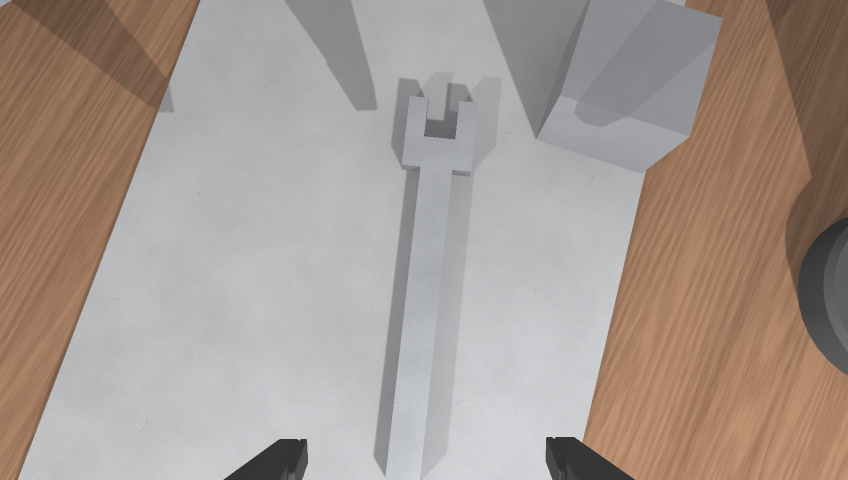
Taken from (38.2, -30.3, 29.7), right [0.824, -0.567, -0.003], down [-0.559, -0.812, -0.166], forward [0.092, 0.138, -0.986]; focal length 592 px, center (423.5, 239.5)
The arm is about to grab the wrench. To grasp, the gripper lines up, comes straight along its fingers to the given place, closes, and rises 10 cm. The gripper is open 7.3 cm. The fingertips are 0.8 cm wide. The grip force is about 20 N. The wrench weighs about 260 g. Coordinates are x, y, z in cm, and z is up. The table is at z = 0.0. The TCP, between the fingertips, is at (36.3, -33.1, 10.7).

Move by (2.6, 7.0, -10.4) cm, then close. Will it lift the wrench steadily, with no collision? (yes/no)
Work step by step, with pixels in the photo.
Open fingertips: (317, 260) and (463, 259)
Their height above the table: 0.3 cm
Way in: clear.
The fingers overlap it by 0.8 cm from their tips.
Width at the pads: 1.5 cm
Once gripped, the pads press on it head-on.
Weight: about 260 g
Center of mass: (425, 267)
The pads can hold that.
Answer: yes

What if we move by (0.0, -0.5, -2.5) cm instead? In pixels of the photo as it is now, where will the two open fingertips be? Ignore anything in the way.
(330, 449) and (539, 448)

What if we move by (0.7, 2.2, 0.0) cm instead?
(287, 376) and (520, 374)

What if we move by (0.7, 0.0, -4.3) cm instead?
(345, 418) and (537, 417)

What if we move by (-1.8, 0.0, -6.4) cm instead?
(300, 448) and (478, 446)
